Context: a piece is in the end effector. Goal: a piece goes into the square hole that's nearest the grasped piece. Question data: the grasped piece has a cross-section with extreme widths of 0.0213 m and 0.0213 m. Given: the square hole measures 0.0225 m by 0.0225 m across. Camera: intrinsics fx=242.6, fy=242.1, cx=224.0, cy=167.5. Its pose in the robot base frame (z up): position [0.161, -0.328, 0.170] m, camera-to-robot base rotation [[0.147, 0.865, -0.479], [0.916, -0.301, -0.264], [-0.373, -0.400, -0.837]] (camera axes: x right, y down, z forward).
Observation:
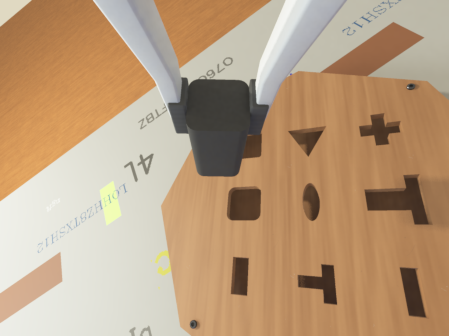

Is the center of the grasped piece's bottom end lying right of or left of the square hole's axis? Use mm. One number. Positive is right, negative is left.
1.6
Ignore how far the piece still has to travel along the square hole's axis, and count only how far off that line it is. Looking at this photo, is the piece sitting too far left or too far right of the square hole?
It's sitting too far right.
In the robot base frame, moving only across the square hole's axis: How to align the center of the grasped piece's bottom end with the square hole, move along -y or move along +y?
-y
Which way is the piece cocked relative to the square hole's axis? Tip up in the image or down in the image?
Up
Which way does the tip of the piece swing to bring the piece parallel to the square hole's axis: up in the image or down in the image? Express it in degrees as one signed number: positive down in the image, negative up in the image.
3
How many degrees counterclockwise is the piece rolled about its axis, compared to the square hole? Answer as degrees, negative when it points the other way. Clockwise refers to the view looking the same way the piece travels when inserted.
4
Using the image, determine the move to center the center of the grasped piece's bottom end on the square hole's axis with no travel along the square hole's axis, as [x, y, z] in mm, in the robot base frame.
[10.6, -3.3, 0.0]
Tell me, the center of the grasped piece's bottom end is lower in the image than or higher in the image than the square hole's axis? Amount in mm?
Higher, 11.0 mm
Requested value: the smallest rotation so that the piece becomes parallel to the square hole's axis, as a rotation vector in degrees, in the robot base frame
[22, -7, 0]
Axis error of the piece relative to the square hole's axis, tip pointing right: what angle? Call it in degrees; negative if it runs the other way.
-23
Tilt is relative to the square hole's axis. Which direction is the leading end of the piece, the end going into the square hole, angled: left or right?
left
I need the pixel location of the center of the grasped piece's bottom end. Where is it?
(218, 156)
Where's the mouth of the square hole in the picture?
(243, 203)
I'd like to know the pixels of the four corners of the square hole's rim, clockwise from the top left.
(228, 187), (261, 185), (260, 220), (226, 220)
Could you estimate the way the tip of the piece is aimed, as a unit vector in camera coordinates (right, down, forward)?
[-0.02, 0.38, 0.93]
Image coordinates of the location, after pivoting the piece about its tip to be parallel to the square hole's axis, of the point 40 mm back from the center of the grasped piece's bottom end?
(175, 109)
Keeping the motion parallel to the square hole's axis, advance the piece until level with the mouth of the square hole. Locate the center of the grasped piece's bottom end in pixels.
(245, 186)
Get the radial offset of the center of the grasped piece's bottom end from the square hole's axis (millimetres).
11.1 mm
